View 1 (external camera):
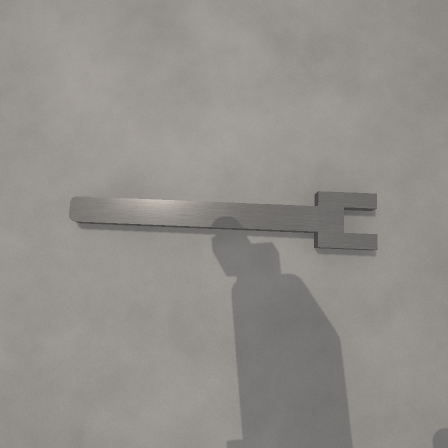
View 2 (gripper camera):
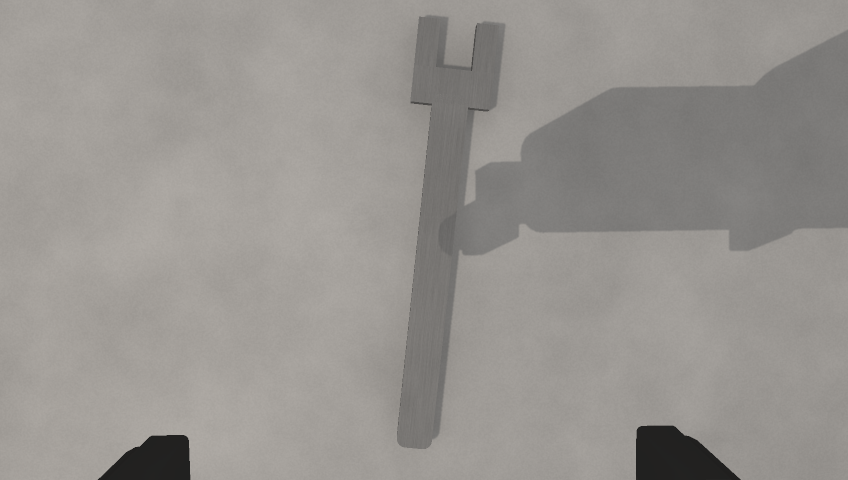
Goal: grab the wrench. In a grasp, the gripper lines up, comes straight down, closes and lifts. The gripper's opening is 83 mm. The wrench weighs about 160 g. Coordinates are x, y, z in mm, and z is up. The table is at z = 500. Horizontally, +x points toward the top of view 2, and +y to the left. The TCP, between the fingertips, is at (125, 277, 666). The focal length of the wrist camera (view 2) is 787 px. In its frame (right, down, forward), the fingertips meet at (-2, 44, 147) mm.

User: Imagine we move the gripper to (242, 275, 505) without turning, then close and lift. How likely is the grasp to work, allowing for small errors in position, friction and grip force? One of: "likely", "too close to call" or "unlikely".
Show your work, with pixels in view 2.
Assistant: Open fingertips: (306, 17) and (525, 15)
Their height above the table: 5 mm
Way in: clear.
The fingers overlap it by 3 mm from their tips.
Width at the pads: 29 mm
Once gripped, the pads press on it head-on.
Weight: about 160 g
Center of mass: (437, 218), 73 mm horizontally from the middle of where it's gripped
The pads can hold that.
Answer: likely

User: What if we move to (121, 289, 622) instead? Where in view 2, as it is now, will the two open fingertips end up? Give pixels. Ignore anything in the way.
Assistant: (189, 427) and (532, 421)

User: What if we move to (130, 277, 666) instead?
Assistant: (190, 452) and (635, 443)

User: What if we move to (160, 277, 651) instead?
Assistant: (207, 284) and (618, 277)
